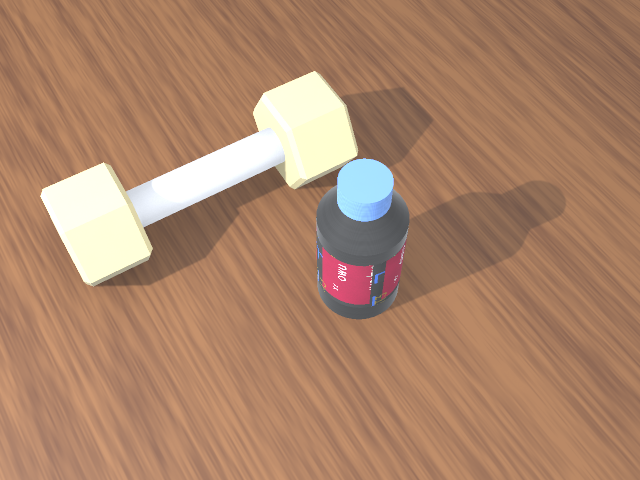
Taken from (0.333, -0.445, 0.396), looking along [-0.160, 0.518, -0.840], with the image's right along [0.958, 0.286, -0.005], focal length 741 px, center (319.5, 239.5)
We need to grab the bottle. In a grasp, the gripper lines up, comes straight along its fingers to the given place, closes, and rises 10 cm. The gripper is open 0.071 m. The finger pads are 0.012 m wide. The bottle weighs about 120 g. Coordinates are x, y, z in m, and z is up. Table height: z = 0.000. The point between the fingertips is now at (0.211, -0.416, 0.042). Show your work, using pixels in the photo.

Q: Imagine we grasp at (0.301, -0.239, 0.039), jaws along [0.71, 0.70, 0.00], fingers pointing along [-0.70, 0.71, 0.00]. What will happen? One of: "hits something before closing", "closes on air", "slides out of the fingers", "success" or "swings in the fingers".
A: Open fingertips: (318, 302) and (428, 250)
Their height above the table: 0.039 m
Way in: clear.
The fingers overlap it by 0.006 m from their tips.
They meet a corner or a slope.
That's too steep for friction to hold.
Answer: slides out of the fingers
